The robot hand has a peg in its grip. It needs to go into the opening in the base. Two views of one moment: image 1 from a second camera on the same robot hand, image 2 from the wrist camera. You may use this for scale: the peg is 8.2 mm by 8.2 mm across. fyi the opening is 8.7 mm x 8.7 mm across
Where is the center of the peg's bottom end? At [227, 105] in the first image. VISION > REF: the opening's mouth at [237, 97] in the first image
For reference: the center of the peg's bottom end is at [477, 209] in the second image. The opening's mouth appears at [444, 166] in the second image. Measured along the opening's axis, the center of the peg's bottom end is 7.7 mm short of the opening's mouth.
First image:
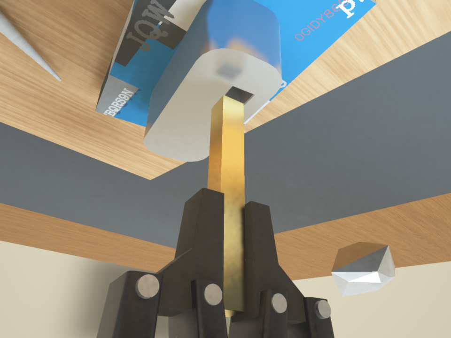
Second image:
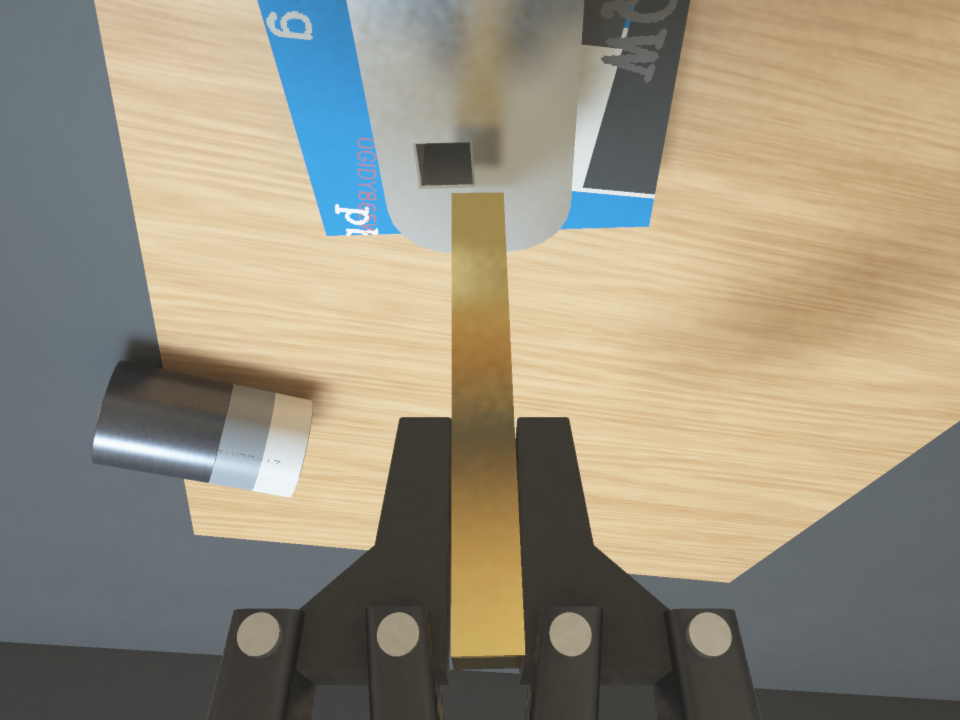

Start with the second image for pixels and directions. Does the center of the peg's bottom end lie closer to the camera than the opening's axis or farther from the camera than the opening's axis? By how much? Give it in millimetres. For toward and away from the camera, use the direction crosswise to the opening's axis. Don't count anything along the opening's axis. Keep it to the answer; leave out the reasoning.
farther, 2.1 mm
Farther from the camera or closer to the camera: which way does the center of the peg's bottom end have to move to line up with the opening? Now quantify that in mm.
closer, 2.1 mm
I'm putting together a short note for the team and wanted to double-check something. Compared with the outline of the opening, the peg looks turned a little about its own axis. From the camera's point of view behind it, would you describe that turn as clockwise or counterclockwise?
Clockwise
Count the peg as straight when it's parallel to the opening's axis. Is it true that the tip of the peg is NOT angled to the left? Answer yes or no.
no
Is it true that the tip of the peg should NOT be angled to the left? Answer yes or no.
yes
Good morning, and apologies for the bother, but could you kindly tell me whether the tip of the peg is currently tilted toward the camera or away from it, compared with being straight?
Toward
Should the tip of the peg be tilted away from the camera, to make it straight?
Yes
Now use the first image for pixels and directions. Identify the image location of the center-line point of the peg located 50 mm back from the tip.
[224, 241]
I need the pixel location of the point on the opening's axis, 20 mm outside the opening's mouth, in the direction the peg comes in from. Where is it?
[235, 143]
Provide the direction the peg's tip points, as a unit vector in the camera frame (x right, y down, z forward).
[0.02, -0.85, 0.53]
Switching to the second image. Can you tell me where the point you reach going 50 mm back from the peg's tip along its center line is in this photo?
[484, 506]
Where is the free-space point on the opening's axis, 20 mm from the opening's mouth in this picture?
[440, 254]
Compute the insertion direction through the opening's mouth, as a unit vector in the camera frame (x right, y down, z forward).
[0.00, -0.81, 0.58]
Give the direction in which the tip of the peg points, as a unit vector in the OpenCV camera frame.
[-0.02, -0.86, 0.51]
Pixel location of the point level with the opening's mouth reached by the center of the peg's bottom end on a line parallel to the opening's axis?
[478, 177]
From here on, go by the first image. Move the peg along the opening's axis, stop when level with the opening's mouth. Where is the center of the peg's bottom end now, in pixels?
[228, 88]
